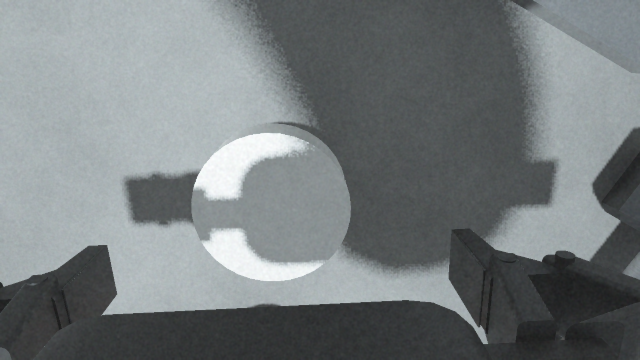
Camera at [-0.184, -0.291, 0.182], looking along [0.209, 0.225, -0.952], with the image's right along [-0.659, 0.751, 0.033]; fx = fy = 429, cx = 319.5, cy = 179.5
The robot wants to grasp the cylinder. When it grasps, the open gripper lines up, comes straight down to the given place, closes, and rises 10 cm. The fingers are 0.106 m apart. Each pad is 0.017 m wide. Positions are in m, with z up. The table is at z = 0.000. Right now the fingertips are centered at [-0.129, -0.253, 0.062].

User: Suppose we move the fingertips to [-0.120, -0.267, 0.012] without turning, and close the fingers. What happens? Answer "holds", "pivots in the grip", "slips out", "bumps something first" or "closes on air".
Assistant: holds

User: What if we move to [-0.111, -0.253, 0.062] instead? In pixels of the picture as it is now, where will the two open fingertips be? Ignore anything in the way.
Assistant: [80, 308] and [409, 292]

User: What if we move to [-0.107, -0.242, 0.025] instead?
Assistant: [143, 278] and [400, 266]

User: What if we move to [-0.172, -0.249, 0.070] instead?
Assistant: [200, 191] and [579, 174]

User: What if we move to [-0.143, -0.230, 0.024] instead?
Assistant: [222, 232] and [484, 221]
